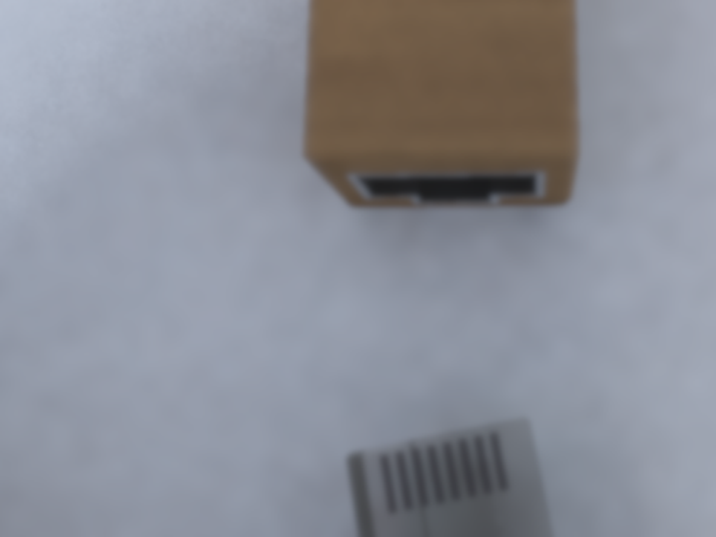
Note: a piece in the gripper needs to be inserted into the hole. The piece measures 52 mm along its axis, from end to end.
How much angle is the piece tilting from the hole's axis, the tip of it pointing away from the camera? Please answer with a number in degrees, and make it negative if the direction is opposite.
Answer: 1.8
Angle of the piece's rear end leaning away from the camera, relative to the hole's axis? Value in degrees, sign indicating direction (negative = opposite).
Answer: -1.8
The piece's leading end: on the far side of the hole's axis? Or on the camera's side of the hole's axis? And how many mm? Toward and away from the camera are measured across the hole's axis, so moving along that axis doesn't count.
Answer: far side, 0.8 mm
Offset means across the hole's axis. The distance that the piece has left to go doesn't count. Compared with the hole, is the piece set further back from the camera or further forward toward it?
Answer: Further back
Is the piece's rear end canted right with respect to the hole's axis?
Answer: yes
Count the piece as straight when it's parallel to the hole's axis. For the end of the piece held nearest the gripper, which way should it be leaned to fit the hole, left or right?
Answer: left
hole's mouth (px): [449, 185]
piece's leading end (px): [441, 434]
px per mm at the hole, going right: 14.6
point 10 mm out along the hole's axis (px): [449, 333]
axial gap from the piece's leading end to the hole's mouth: 16.5 mm
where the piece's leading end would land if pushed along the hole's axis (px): [443, 187]
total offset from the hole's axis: 0.9 mm
